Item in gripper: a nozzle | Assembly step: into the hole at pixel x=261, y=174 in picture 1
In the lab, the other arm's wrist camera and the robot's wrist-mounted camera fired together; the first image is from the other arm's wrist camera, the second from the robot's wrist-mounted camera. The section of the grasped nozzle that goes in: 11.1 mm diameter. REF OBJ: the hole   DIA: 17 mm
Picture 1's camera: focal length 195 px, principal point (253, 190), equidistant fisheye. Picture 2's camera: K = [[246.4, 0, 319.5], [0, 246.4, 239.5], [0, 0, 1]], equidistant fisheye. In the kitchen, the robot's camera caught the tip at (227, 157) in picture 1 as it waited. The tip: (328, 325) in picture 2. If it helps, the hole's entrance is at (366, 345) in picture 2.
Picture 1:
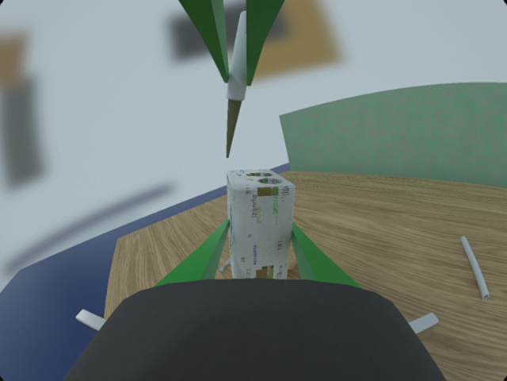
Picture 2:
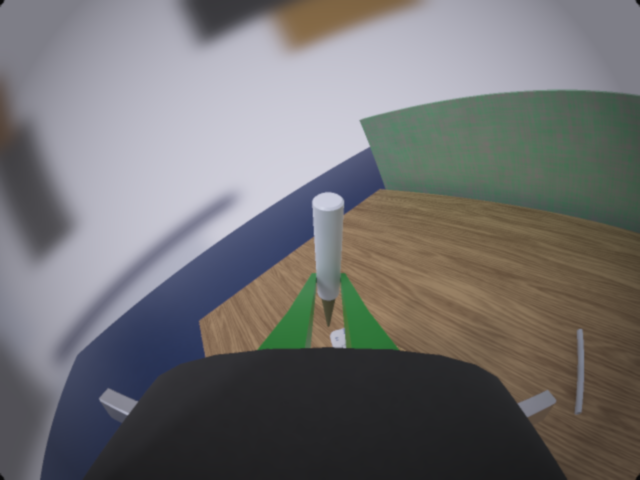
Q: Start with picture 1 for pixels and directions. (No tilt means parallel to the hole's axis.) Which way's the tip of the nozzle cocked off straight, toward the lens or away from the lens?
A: Away

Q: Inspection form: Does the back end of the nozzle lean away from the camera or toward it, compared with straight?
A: The back end leans 14° toward the camera.

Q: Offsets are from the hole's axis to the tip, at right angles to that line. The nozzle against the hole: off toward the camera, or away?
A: away

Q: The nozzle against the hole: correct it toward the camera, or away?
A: toward the camera

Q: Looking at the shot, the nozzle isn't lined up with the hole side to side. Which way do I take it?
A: Right

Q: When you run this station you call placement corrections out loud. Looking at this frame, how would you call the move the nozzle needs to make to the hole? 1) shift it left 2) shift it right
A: 2

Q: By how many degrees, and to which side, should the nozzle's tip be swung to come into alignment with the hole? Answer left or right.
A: 8 degrees, right

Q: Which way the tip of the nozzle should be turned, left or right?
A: It should be turned to the right.
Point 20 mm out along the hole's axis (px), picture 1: (262, 148)
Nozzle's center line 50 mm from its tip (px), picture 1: (235, 98)
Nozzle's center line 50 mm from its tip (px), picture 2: (328, 291)
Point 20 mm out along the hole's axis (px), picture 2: (364, 330)
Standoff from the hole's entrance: 11.2 mm
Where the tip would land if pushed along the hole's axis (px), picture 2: (330, 333)
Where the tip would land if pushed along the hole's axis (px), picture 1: (227, 170)

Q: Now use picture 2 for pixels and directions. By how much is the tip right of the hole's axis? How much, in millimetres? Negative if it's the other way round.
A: -27.4

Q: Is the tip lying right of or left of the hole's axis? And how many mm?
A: Left, 27.4 mm
